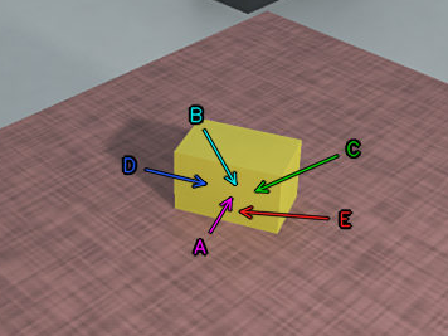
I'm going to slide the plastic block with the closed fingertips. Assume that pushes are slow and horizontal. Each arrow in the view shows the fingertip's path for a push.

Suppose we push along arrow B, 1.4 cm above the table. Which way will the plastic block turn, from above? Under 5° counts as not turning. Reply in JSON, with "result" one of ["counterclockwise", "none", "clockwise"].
{"result": "counterclockwise"}
